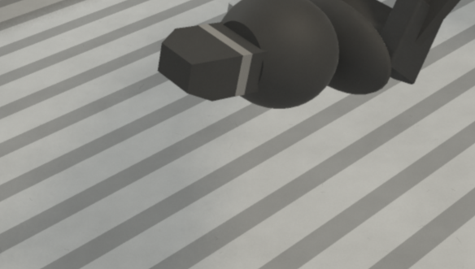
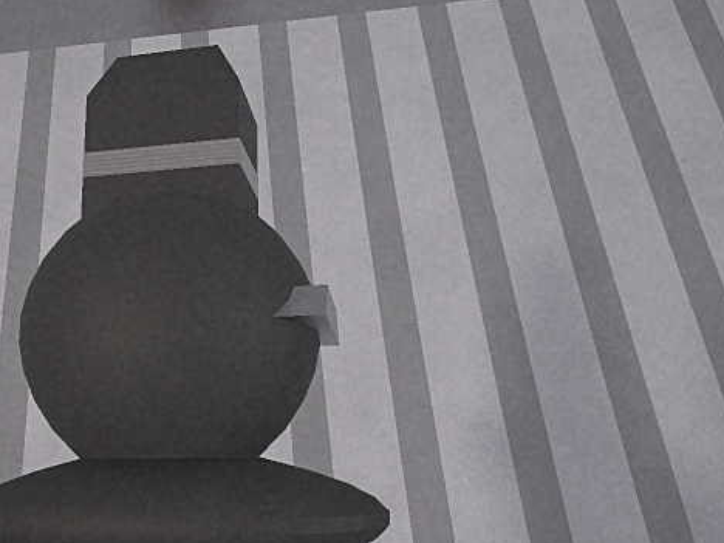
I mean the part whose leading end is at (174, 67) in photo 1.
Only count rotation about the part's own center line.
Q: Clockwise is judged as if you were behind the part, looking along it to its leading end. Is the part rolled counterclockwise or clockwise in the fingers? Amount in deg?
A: 12 degrees counterclockwise
